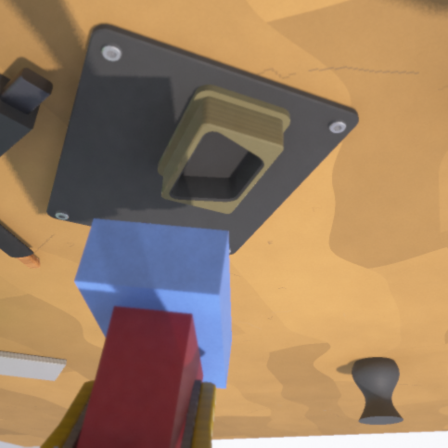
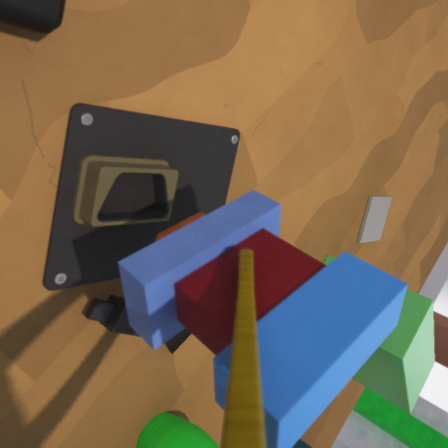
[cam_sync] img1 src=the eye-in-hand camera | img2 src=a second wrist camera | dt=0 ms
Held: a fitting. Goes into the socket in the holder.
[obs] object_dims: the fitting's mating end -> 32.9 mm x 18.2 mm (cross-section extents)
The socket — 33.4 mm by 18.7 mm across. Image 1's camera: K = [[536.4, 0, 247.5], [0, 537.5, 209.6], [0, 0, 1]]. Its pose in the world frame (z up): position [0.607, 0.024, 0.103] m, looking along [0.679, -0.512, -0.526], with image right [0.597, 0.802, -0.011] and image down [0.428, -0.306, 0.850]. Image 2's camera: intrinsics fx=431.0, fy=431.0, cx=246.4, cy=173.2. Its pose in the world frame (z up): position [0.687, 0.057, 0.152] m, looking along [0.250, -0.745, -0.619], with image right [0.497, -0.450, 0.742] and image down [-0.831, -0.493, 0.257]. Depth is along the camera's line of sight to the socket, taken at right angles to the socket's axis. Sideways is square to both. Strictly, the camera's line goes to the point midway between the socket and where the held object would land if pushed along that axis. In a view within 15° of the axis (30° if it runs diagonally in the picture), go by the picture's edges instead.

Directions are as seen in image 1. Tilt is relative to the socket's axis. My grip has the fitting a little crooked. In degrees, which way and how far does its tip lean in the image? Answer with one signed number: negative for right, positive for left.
-5°
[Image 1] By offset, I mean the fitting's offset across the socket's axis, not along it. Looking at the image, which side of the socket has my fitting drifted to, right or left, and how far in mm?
Left, 8.4 mm
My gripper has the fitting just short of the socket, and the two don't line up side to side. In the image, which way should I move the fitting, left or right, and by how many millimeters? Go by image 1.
Right, 8.4 mm
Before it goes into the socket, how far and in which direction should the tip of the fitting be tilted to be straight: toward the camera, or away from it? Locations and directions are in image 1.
2° toward the camera
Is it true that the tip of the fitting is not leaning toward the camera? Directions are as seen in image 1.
Yes
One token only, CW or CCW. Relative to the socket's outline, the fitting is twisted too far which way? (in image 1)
CCW
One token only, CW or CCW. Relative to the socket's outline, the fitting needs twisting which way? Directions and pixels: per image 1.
CW
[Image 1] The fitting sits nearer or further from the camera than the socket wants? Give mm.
Nearer, 2.0 mm.
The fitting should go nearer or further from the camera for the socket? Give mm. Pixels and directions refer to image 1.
Further, 2.0 mm.
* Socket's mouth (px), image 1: (218, 174)
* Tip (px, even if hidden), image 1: (181, 259)
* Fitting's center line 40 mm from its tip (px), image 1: (148, 425)
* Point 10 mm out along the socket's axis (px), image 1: (216, 204)
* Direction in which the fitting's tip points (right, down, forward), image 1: [0.10, -0.82, 0.57]
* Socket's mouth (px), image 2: (138, 196)
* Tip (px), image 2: (181, 241)
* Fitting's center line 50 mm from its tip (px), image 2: (285, 317)
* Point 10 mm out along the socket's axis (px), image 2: (153, 204)
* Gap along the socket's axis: 28.1 mm
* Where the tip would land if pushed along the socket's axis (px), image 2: (136, 217)
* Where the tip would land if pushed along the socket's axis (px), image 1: (188, 168)
